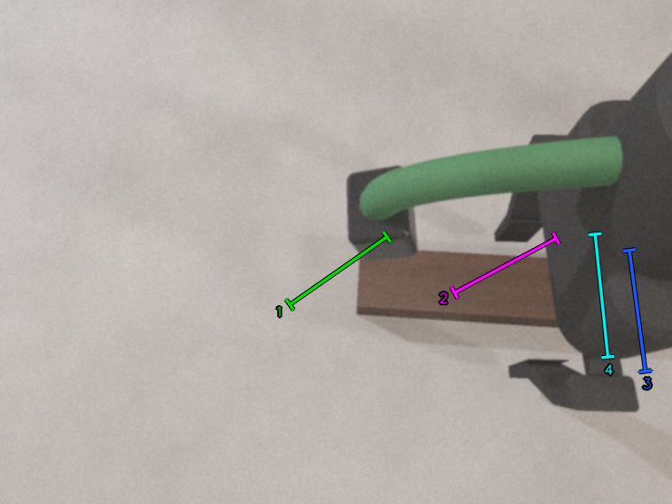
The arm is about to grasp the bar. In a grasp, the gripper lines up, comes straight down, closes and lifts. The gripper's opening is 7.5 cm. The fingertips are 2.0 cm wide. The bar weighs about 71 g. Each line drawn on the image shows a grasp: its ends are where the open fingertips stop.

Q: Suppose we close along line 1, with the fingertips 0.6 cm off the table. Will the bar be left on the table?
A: Yes
